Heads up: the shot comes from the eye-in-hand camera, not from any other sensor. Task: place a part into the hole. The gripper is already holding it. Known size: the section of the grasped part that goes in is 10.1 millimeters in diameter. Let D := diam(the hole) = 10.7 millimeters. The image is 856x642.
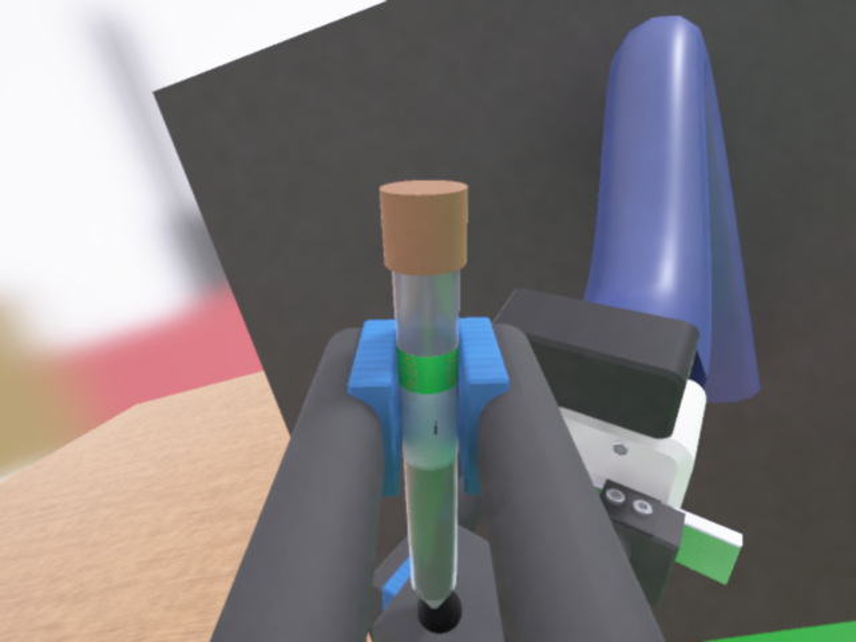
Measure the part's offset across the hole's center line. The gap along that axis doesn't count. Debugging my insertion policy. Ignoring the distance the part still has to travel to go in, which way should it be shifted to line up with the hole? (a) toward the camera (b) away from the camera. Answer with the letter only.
a
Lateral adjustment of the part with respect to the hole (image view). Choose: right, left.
Right
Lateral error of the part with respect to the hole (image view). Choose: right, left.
Left
